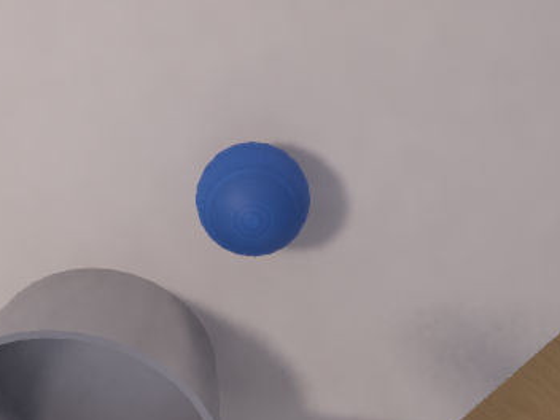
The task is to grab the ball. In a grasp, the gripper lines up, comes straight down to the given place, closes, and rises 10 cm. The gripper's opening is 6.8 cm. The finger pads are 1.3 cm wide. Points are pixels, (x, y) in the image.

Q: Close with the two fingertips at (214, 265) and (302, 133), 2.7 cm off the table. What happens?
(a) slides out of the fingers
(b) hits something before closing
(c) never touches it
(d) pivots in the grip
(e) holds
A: e
